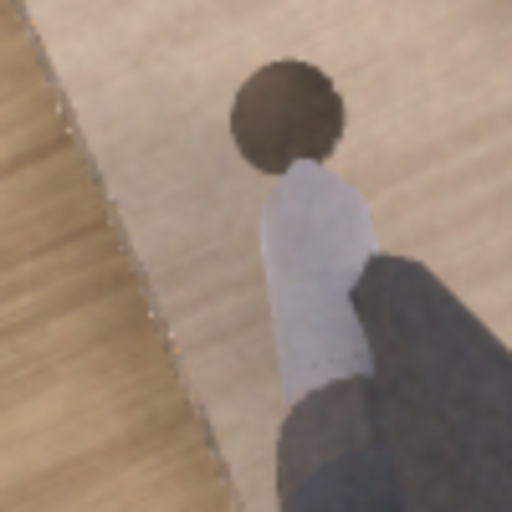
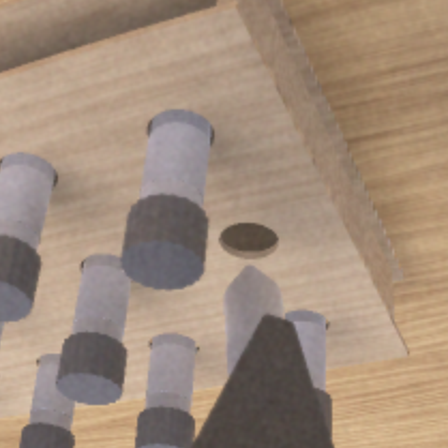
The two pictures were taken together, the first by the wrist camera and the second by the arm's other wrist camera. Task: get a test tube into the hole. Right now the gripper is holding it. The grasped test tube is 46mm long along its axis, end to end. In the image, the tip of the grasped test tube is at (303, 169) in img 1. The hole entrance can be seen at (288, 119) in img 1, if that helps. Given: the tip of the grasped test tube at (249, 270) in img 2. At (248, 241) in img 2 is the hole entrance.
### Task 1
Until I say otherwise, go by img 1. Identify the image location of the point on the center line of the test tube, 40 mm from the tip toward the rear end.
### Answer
(360, 463)

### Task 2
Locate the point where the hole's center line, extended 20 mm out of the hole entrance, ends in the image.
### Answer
(339, 151)

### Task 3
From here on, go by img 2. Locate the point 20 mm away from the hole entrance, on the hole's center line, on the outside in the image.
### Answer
(243, 337)

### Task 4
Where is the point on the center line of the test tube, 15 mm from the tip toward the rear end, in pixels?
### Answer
(255, 321)

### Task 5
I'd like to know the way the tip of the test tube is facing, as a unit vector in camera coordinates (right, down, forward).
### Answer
[-0.15, -0.52, 0.84]

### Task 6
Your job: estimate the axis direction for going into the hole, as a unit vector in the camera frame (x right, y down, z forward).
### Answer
[-0.02, -0.81, 0.59]

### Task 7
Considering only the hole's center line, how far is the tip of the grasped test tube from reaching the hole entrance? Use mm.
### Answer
8.7 mm

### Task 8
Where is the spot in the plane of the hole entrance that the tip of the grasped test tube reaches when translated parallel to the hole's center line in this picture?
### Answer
(252, 230)

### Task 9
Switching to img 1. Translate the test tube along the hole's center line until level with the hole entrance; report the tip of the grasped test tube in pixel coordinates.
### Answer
(282, 154)

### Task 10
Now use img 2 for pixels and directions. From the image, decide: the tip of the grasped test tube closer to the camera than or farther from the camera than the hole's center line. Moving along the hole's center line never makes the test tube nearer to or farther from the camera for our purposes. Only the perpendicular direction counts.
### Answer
Closer

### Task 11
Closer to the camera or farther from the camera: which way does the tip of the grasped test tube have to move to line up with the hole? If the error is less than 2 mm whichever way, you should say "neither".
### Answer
Farther

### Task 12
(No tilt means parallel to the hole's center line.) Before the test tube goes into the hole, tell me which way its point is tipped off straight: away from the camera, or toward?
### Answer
Away

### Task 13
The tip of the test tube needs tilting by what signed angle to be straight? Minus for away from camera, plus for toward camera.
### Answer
+23°

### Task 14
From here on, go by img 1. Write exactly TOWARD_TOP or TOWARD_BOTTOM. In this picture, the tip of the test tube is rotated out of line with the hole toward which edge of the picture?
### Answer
TOWARD_TOP
